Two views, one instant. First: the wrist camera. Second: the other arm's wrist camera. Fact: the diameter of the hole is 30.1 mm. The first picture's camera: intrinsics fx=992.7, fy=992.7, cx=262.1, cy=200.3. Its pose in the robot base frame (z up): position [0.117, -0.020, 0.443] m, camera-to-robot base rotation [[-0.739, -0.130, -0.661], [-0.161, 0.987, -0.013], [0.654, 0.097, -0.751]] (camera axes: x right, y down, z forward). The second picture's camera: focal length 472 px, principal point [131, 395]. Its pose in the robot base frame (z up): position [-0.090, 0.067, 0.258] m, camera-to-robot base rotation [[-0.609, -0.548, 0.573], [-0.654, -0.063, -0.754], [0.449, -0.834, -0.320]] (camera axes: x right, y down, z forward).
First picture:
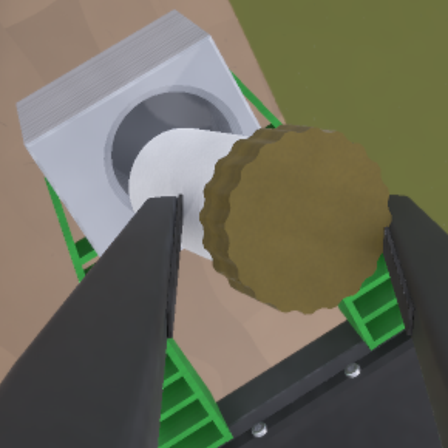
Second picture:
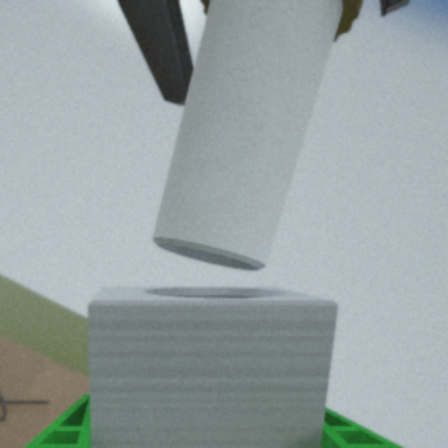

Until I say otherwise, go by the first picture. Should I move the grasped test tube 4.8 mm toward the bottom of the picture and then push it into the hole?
Not yet. That move goes the wrong way. Tilt the grasped test tube's rear end 10° left and 10° toward the bottom of the picture, pivoting on its tip. Move the grasped test tube 4.8 mm toward the top of the picture. Then guide it straight in.
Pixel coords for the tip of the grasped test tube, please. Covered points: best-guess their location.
[182, 184]
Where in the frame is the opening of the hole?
[175, 155]
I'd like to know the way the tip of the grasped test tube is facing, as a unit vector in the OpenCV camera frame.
[-0.43, -0.12, 0.89]
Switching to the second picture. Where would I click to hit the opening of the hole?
[212, 291]
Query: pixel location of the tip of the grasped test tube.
[207, 257]
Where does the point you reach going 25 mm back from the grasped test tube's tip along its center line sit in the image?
[238, 141]
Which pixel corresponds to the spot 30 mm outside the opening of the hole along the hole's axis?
[219, 154]
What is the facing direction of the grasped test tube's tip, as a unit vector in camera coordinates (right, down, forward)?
[-0.24, 0.95, 0.21]
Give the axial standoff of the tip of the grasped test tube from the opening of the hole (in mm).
8.0 mm
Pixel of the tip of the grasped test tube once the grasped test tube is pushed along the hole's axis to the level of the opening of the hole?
[205, 293]
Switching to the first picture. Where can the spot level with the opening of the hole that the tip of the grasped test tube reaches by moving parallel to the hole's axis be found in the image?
[175, 174]
